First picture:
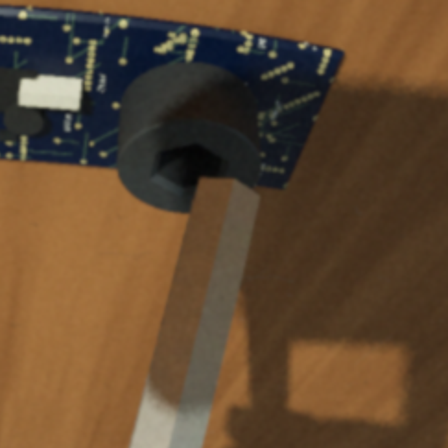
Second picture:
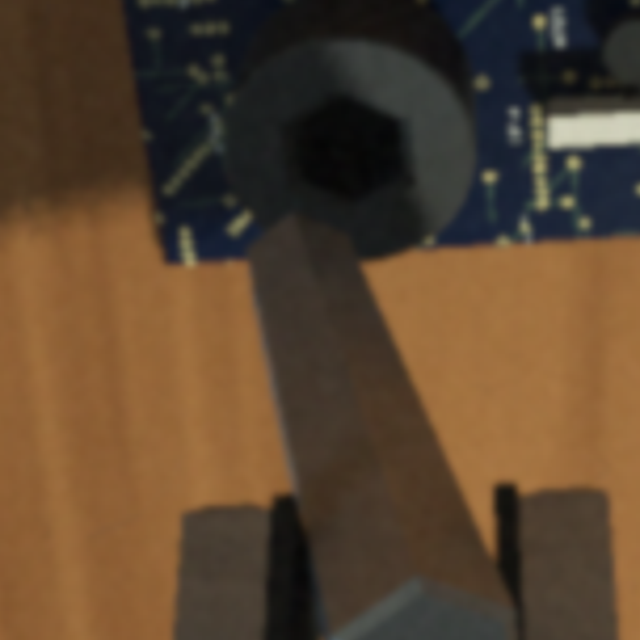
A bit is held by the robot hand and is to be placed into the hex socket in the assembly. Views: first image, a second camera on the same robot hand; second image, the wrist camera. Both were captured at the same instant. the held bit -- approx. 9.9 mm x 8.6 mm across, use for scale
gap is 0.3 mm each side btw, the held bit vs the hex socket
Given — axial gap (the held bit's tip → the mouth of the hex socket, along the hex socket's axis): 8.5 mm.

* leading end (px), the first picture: [227, 191]
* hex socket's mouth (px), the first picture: [189, 170]
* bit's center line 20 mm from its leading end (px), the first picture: [196, 320]
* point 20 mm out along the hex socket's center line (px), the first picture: [190, 278]
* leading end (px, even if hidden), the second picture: [299, 268]
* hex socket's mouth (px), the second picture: [348, 154]
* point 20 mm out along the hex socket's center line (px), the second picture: [333, 267]
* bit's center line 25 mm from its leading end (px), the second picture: [327, 355]
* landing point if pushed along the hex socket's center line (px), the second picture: [307, 221]
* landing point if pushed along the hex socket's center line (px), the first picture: [225, 147]
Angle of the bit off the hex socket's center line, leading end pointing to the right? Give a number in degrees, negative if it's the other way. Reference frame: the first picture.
+13.4
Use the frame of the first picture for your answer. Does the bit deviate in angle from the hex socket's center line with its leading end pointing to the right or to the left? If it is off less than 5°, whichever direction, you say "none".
right
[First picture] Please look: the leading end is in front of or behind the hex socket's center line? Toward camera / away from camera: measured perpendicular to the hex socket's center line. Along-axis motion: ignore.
in front
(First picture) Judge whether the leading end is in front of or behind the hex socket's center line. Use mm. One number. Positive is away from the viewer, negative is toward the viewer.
-5.1
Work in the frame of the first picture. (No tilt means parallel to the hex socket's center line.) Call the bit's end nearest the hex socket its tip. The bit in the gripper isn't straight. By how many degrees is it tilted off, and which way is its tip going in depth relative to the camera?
11.1°, tip toward the camera
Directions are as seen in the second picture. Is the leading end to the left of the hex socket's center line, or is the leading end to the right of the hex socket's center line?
left
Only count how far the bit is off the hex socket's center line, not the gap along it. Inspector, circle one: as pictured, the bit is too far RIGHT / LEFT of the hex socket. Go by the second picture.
Left
